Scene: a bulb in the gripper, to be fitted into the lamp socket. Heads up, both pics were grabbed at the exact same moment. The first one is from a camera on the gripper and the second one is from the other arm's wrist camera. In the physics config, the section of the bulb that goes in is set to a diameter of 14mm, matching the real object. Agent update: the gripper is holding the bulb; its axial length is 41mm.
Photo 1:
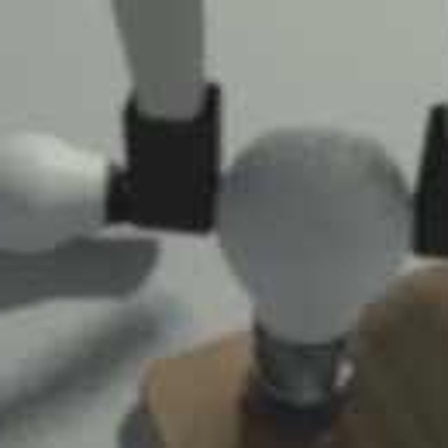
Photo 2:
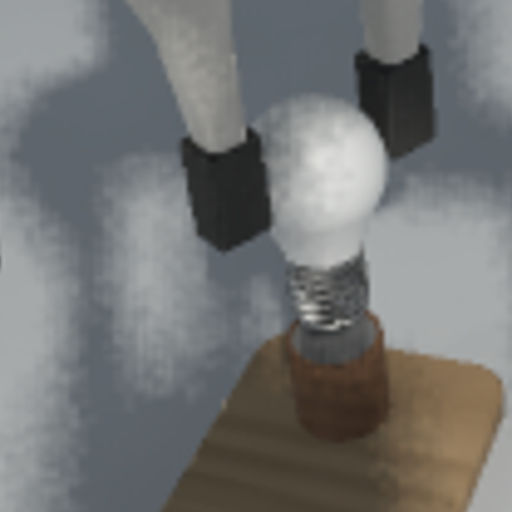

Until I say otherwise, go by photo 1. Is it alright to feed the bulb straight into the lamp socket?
Yes. It's lined up and straight, so guide it straight in.
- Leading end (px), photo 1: [300, 364]
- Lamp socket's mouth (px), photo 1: [297, 394]
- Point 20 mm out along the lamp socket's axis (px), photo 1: [305, 305]
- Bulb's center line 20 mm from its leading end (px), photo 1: [309, 268]
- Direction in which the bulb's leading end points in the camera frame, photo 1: [-0.05, 0.78, 0.63]
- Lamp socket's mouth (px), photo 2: [334, 335]
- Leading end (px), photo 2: [330, 304]
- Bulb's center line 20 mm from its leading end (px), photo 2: [319, 212]
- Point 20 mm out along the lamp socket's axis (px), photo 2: [323, 246]
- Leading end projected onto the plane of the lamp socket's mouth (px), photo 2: [334, 335]
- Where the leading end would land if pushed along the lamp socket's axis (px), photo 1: [297, 394]
